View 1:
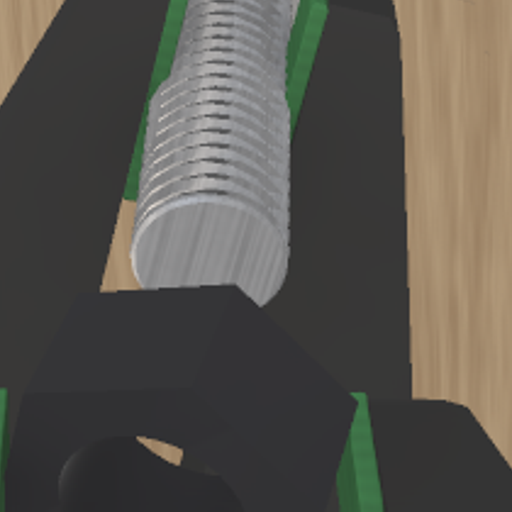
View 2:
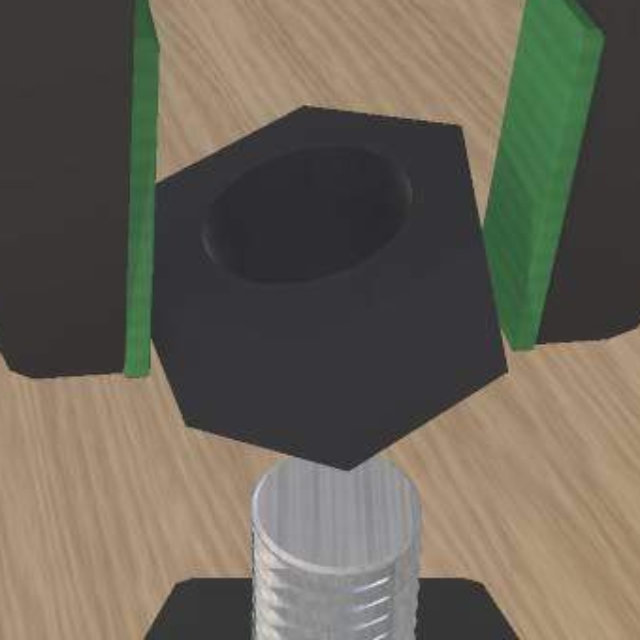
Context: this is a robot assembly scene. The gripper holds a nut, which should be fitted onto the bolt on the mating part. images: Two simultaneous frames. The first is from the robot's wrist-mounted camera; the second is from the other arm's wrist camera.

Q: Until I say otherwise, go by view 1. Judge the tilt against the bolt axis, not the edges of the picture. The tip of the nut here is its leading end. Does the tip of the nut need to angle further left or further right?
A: Further left
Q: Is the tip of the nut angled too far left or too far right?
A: Too far right
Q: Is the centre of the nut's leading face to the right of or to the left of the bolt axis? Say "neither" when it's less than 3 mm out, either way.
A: neither
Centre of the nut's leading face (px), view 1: (199, 403)
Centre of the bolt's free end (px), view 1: (208, 262)
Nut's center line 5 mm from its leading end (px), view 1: (172, 466)
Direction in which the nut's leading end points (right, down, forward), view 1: [0.31, -0.45, 0.84]
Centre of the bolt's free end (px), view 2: (336, 504)
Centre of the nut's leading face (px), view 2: (342, 338)
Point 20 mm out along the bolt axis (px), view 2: (344, 214)
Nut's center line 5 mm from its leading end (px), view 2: (321, 266)
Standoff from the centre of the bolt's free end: 12.1 mm
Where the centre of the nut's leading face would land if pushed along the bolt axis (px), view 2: (337, 503)
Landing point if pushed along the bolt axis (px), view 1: (209, 262)
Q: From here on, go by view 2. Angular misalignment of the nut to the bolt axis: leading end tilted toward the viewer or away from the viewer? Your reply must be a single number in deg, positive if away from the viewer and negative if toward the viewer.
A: 3
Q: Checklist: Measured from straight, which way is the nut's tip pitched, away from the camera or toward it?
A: The tip is pitched 3° away from the camera.
